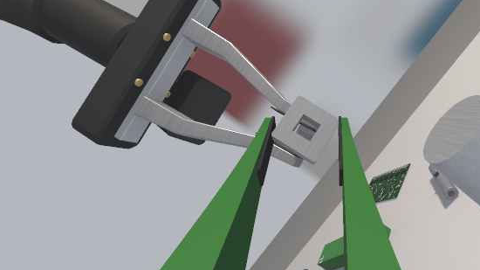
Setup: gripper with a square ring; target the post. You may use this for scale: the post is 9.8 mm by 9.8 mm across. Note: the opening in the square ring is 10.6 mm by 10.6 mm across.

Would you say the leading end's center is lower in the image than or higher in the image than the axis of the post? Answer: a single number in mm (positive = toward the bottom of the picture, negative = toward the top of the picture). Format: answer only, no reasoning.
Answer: -4.8
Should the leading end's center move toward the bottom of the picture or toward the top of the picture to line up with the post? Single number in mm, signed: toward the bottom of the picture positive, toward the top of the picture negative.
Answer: 4.8
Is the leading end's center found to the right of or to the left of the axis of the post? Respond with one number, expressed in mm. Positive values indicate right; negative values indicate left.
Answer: 2.0
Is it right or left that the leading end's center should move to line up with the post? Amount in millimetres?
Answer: 2.0 mm left
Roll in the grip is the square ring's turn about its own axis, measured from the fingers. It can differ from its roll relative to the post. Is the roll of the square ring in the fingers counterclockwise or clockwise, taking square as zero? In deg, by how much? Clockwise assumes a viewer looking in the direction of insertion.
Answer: 30 degrees clockwise
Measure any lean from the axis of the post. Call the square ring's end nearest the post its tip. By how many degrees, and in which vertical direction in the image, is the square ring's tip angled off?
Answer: 12° down
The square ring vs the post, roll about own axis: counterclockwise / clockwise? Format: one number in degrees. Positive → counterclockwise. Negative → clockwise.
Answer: -3
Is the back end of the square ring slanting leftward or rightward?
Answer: It slants rightward.
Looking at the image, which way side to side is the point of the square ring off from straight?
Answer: Left
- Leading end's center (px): (305, 131)
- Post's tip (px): (303, 141)
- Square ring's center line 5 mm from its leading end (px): (306, 129)
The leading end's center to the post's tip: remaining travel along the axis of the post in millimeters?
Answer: Unclear when looking along the axis: probably 3 to 21 mm. A look from the side would help.
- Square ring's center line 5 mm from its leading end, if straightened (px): (304, 131)
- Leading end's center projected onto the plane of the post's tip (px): (306, 132)
